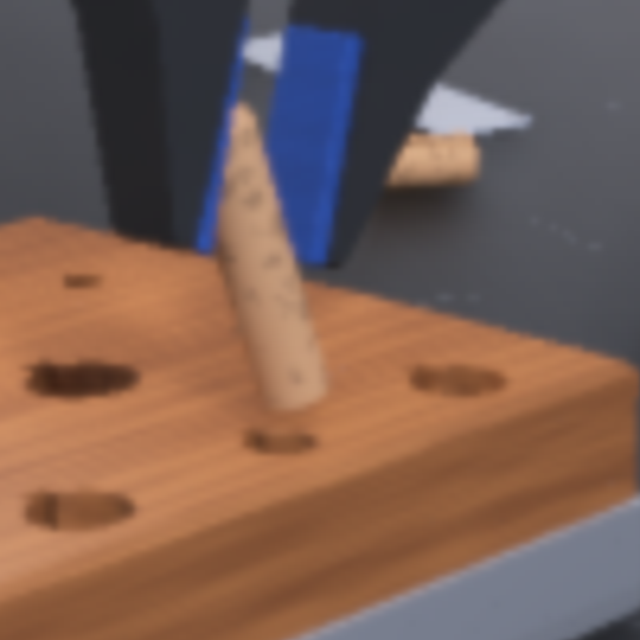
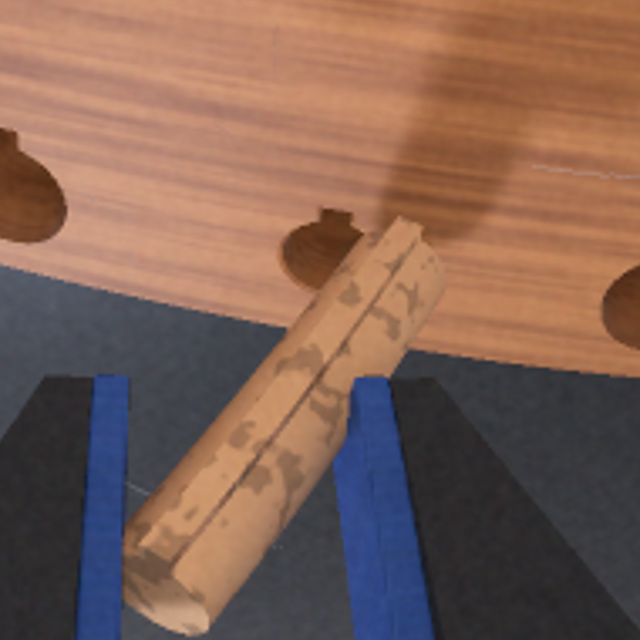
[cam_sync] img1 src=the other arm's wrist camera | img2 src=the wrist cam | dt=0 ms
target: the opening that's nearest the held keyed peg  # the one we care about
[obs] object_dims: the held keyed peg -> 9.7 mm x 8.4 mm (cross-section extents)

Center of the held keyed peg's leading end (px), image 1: [293, 390]
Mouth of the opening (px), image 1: [281, 440]
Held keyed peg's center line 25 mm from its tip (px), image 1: [239, 203]
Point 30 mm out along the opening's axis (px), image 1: [274, 183]
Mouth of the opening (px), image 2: [330, 260]
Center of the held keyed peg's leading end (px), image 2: [399, 269]
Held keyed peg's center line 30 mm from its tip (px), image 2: [198, 537]
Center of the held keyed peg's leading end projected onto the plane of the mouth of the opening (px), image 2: [404, 239]
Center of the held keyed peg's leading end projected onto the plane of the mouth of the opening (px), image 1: [294, 421]
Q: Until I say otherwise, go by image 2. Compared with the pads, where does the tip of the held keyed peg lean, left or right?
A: Right
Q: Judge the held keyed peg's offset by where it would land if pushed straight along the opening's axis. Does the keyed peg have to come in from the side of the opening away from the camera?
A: No
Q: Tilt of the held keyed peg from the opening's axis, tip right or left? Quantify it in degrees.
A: Right, 18 degrees
